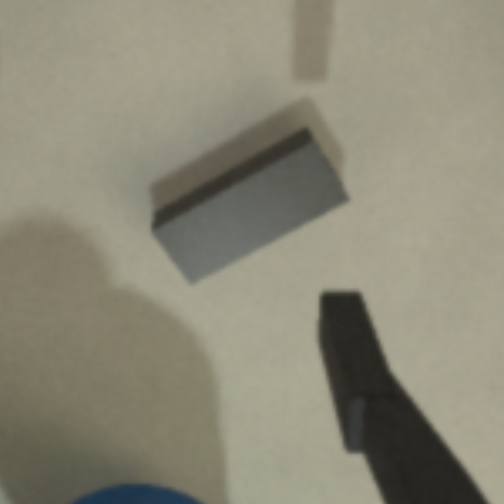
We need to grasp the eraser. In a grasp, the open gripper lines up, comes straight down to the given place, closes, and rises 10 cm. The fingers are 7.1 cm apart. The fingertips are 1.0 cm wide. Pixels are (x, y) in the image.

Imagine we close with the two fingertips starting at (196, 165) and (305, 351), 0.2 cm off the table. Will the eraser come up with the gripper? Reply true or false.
true
